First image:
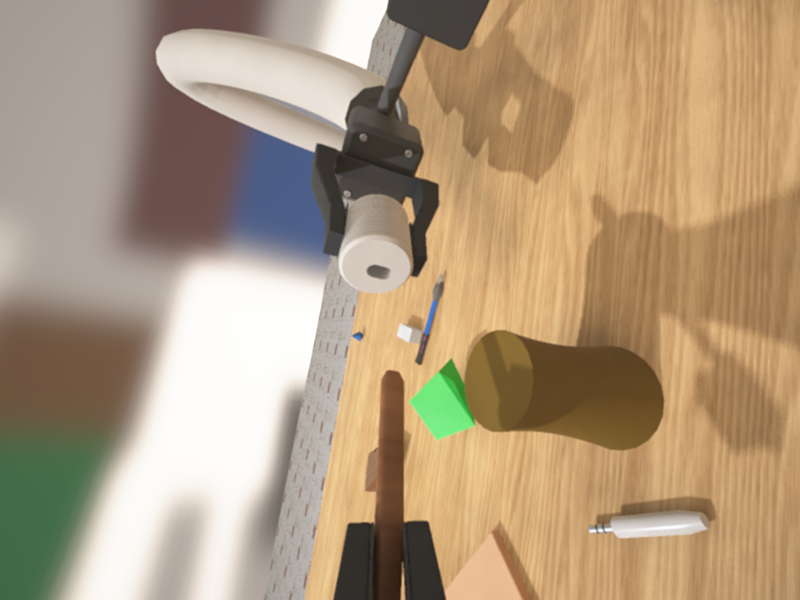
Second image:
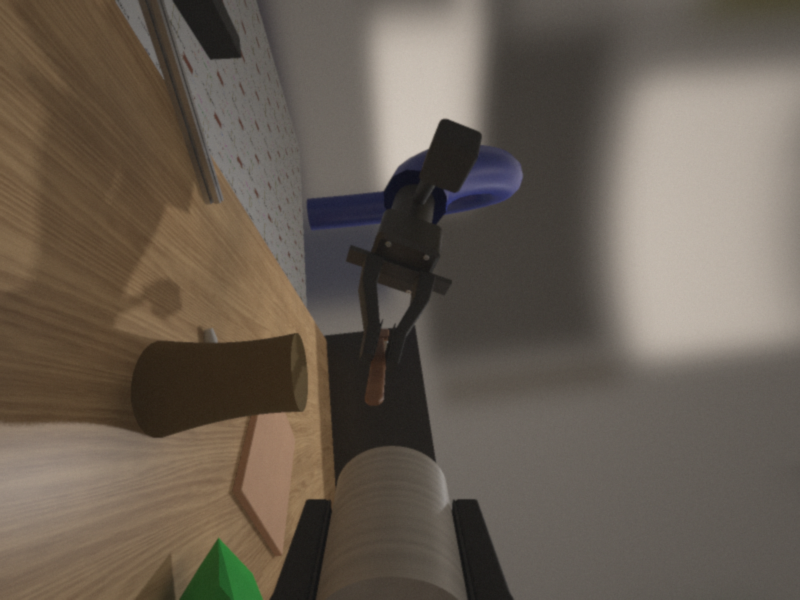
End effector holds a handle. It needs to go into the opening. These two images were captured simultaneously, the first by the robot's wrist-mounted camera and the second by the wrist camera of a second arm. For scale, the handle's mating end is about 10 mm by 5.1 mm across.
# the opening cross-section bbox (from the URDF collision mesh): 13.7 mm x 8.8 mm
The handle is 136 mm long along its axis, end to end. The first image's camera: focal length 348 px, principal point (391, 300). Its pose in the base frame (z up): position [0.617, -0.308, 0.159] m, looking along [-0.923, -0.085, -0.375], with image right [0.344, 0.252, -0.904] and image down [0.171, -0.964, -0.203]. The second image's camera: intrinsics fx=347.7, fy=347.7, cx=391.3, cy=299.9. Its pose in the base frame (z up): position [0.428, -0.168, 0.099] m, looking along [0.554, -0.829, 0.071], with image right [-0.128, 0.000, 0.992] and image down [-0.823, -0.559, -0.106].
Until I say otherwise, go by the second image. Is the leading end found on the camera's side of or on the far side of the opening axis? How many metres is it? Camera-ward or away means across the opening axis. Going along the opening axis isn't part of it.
far side, 0.0039 m

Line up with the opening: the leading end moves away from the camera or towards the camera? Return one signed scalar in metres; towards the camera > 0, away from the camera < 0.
+0.0039

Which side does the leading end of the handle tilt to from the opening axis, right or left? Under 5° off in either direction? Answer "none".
none

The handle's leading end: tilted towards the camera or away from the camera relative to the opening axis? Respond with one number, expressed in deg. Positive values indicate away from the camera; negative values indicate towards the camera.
-7.2

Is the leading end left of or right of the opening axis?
left

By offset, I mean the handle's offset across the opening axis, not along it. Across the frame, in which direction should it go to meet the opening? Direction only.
right

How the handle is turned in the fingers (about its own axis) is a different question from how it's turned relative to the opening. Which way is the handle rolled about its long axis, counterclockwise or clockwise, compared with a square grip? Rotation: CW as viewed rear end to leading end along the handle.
clockwise
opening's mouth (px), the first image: (379, 272)
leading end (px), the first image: (392, 372)
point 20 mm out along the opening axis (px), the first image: (379, 298)
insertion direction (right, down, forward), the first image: [-0.03, -0.70, 0.71]
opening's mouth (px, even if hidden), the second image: (385, 491)
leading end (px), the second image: (373, 402)
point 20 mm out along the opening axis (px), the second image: (386, 451)
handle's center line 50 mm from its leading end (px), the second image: (377, 366)
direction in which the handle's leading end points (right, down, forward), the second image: [-0.01, 0.20, -0.98]
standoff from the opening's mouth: 0.0587 m
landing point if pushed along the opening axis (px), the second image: (365, 498)
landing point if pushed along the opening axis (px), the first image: (389, 280)
